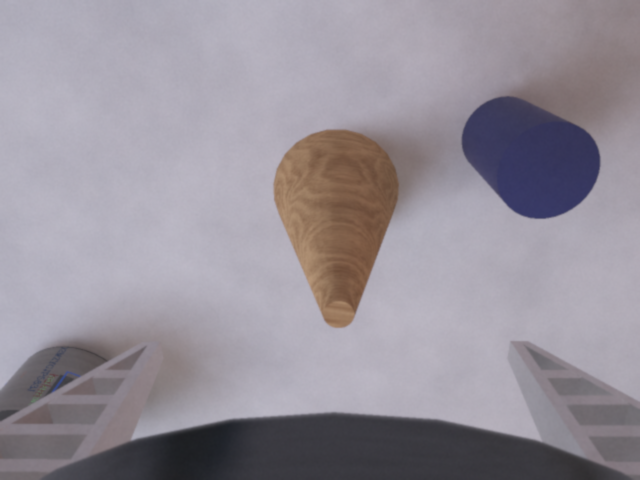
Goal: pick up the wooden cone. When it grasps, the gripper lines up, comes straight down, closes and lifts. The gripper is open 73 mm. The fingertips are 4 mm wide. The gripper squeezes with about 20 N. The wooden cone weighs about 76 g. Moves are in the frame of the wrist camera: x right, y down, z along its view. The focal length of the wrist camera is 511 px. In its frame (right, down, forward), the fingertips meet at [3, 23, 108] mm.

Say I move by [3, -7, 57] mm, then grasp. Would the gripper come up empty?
No

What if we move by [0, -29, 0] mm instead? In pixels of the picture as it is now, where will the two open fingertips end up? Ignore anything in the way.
[161, 213] and [508, 210]

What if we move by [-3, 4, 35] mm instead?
[189, 337] and [450, 336]

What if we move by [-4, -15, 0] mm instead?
[144, 279] and [491, 277]
